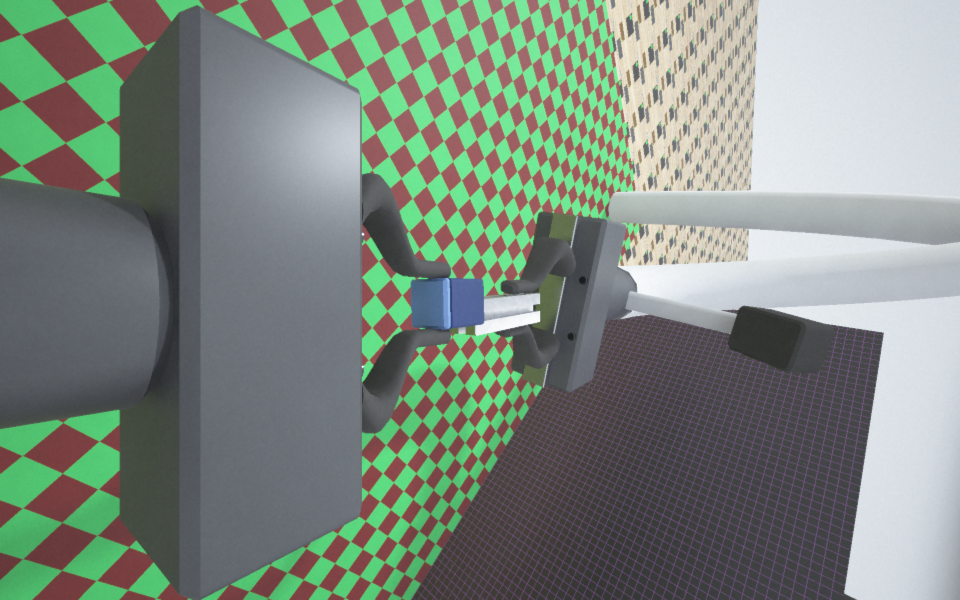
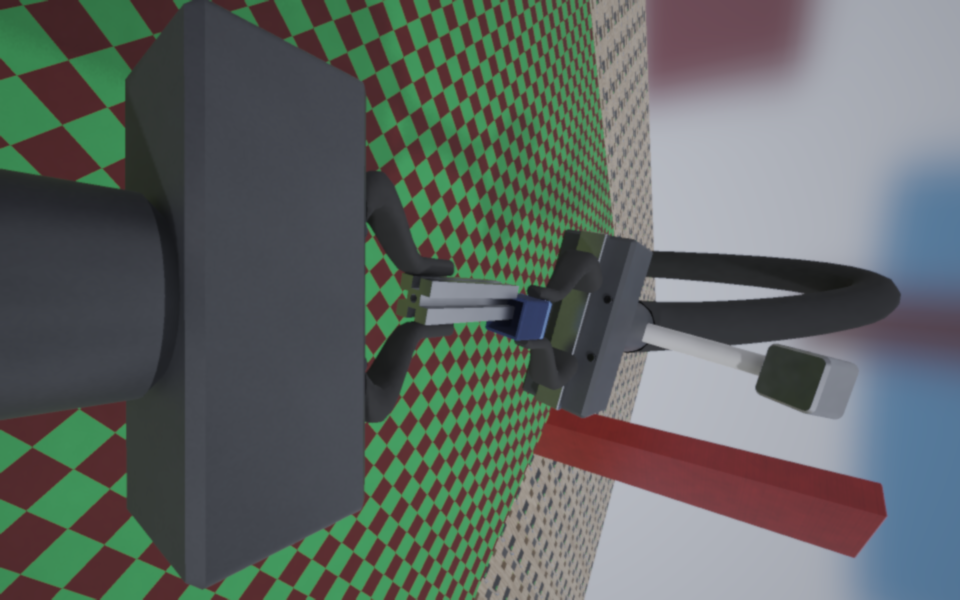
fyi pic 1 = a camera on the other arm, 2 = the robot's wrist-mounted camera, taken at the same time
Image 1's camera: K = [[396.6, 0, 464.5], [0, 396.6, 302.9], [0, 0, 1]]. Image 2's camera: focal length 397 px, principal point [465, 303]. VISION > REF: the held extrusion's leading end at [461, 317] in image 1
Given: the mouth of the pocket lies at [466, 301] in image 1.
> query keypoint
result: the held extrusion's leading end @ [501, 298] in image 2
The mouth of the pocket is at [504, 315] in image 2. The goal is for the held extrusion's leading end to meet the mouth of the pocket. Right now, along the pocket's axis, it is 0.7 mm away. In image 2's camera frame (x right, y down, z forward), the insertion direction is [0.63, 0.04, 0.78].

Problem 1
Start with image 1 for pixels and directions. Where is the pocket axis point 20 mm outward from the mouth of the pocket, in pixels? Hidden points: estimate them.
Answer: [492, 300]
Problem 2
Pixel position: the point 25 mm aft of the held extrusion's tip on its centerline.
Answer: [494, 312]
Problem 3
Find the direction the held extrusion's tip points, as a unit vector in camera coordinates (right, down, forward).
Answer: [-0.63, 0.07, -0.77]
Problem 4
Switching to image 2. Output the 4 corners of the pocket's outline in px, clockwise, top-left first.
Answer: [495, 293], [523, 302], [515, 337], [487, 326]
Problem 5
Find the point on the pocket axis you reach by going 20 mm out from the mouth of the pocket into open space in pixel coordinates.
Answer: [478, 314]
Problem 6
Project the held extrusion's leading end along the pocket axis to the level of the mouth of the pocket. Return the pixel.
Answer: [502, 298]
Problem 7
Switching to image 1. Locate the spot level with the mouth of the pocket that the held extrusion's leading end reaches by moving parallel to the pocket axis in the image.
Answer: [460, 317]
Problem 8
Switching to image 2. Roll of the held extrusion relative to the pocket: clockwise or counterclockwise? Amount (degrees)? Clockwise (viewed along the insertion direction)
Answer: 1° counterclockwise
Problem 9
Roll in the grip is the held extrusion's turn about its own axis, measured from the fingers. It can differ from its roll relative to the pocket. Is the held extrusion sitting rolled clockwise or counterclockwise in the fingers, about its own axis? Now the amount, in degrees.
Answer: 13° clockwise
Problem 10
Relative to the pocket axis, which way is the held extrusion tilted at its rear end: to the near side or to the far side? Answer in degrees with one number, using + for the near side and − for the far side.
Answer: +1
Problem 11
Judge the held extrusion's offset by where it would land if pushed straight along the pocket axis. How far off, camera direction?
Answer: 2 mm too far from the camera.
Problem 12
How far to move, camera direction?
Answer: 2 mm toward the camera.
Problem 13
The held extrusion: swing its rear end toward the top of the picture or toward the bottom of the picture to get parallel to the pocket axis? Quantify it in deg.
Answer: 3° up
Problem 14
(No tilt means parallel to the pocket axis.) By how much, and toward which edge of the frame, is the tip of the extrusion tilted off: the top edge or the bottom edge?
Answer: 3° toward the top edge
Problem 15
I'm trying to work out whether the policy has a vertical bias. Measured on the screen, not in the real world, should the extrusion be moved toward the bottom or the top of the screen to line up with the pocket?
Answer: Bottom
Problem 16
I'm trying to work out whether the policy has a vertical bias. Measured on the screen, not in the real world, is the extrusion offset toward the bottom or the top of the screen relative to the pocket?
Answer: Top
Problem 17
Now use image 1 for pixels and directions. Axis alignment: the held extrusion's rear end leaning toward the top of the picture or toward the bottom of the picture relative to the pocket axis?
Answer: Up
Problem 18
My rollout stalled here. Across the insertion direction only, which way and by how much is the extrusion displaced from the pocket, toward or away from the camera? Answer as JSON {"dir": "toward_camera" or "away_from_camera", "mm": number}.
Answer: {"dir": "away_from_camera", "mm": 4}
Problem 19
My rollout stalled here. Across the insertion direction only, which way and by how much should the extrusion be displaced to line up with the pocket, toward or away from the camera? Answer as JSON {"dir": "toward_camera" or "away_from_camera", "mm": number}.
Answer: {"dir": "toward_camera", "mm": 4}
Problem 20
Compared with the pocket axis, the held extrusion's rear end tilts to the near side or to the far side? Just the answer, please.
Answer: Near side
